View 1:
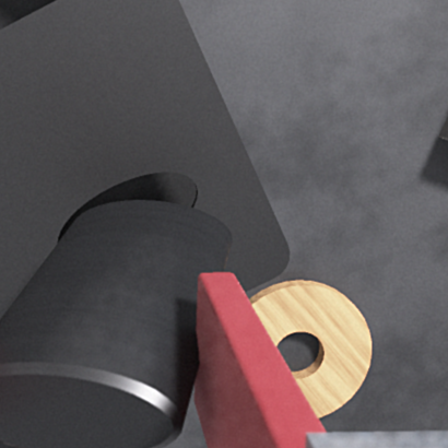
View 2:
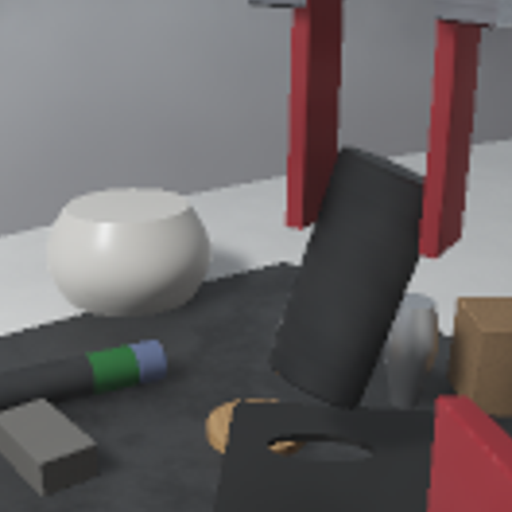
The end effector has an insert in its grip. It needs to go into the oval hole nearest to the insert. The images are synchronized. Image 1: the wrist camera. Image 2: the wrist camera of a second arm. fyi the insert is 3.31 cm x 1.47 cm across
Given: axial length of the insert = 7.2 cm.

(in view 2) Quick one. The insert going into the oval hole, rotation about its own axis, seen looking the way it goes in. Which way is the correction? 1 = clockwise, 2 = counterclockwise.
2
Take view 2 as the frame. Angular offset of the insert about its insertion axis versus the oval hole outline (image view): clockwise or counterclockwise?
clockwise
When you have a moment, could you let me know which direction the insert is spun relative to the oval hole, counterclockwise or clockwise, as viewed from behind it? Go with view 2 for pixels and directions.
Clockwise
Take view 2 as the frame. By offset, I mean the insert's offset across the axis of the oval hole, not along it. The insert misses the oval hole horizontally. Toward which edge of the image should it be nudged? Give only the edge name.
right
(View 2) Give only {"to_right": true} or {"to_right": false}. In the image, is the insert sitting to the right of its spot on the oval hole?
{"to_right": false}
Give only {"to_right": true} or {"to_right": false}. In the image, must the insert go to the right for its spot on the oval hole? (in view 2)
{"to_right": true}
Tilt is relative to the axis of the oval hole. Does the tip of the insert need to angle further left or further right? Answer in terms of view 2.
Further right
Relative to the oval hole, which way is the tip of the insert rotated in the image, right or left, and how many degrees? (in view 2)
Left, 16 degrees
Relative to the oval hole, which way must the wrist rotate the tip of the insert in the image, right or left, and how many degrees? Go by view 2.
Right, 16 degrees
